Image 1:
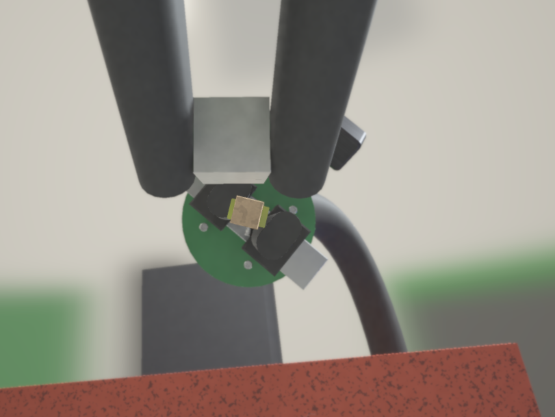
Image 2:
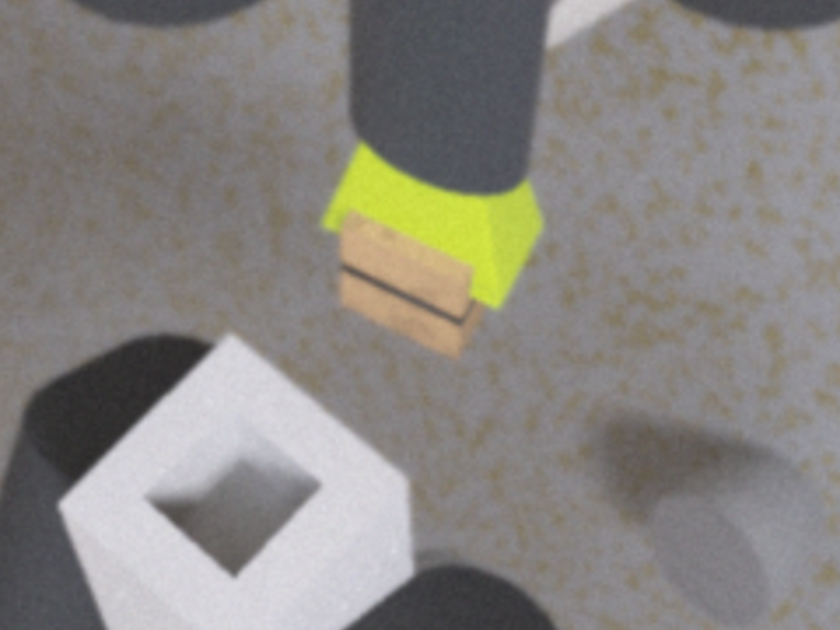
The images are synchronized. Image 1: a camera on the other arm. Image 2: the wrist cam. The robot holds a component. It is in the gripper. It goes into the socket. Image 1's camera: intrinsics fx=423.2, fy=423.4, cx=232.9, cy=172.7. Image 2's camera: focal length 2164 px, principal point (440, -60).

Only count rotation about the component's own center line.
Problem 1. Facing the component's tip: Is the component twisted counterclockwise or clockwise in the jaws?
Counterclockwise
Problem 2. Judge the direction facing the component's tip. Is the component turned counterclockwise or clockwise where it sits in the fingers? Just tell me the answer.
Counterclockwise
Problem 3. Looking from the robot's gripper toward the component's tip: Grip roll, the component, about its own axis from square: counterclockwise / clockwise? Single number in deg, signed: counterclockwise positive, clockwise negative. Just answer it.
-26
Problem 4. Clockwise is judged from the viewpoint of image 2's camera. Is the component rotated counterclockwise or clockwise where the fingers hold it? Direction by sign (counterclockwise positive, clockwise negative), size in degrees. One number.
-26
